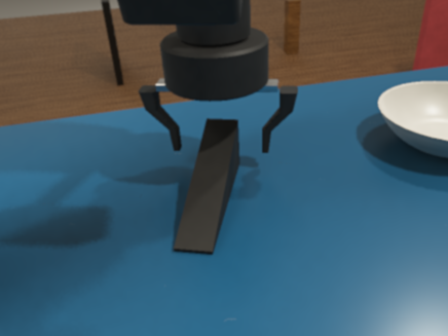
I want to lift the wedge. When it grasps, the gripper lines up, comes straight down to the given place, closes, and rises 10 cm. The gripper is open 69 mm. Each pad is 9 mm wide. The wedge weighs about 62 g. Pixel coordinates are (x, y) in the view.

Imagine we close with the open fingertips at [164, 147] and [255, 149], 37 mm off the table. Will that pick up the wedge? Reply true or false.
false
